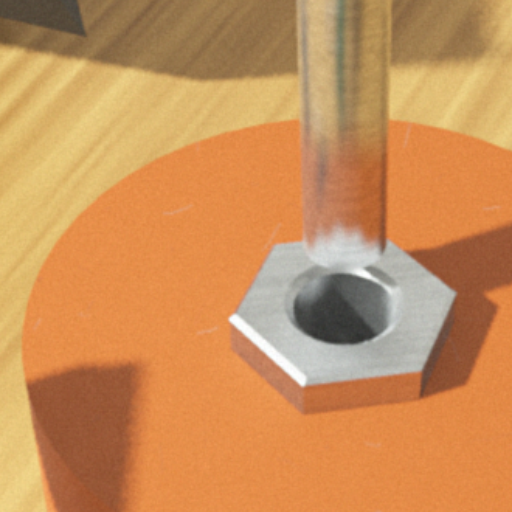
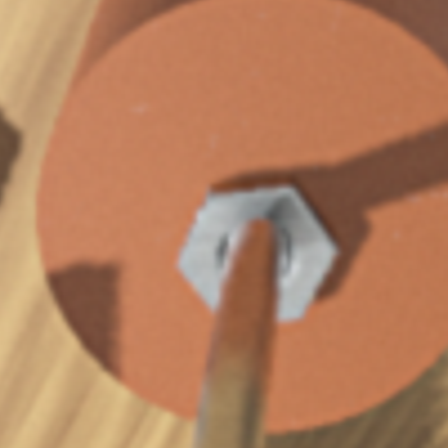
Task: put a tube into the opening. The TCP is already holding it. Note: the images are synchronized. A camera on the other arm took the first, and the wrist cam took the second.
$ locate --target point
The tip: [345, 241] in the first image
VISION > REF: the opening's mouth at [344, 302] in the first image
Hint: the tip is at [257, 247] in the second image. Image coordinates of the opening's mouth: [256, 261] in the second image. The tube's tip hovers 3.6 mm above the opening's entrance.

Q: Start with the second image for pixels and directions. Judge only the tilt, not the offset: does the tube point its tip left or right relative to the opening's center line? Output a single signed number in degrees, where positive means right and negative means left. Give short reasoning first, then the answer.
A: Tip at [257, 247]
30 mm back along its center line: [237, 379]
If it were straight, that would be at [242, 379]
The difference has a component of 5.3 px left
At about 10.06 px/mm, that's 5.3 / 10.06 = 0.5 mm
Its rear end leans asin(0.5 / 30) = 1° that way, so its tip points right
Final answer: 1
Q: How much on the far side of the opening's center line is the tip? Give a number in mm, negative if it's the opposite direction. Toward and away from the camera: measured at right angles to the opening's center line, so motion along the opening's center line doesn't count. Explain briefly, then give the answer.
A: The second image: tip at [257, 247], opening at [256, 261]
The first image: tip at [345, 241], opening at [344, 302]
Let g be the gap along the axis, d the offset away from the second image's camera, and s the offset to the right in the second image
s ≈ 0.0 mm
In the second image it looks -1.5 mm out along the axis: 0.43 g + 0.9 d = -1.5
In the first image it looks 4.9 mm out along the axis: 0.71 g - 0.7 d = 4.9
Solving: g = 3.6 mm, d = -3.4 mm
Final answer: -3.4
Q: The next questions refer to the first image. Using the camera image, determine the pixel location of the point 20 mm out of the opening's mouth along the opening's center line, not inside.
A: [348, 107]
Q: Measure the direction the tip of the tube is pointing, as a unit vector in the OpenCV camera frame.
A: [-0.01, 0.73, 0.68]
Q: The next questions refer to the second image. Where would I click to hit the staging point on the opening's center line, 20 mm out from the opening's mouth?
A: [246, 344]
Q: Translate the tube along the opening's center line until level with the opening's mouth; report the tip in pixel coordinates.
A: [259, 233]
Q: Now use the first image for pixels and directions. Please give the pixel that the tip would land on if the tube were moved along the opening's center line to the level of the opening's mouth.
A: [344, 273]
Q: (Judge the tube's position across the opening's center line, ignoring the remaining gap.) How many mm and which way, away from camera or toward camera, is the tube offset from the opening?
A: 3.4 mm away from the camera.
